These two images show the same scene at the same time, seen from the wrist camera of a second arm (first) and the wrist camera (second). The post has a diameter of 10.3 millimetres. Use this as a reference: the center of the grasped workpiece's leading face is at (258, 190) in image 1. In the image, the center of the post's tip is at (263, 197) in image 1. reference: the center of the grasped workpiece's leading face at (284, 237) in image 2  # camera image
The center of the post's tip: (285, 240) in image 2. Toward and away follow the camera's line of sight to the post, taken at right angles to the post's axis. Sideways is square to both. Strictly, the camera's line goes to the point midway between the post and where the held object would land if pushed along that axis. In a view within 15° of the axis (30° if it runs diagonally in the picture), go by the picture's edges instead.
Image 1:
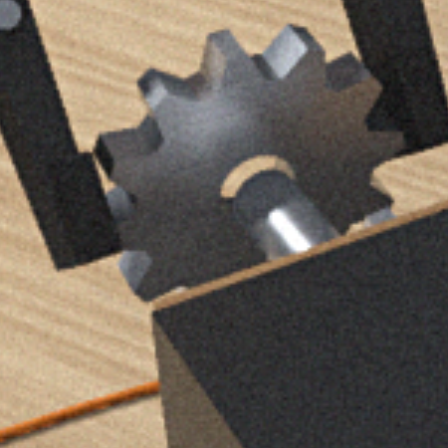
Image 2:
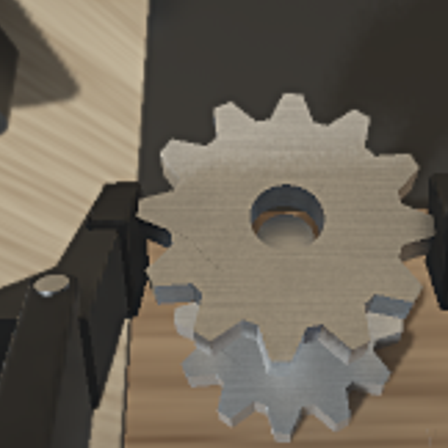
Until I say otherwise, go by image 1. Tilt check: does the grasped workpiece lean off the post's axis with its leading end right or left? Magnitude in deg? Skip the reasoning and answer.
Left, 3°
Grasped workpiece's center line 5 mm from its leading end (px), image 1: (246, 173)
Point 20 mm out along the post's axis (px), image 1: (210, 134)
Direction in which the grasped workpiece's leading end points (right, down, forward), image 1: [0.41, 0.50, -0.76]
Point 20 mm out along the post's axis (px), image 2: (283, 186)
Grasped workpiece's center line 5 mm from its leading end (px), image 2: (286, 225)
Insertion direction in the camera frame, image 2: [0.03, 0.46, 0.89]
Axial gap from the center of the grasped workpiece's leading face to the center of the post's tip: 0.0017 m
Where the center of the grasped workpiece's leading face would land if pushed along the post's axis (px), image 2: (284, 241)
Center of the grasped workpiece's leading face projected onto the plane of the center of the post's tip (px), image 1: (262, 196)
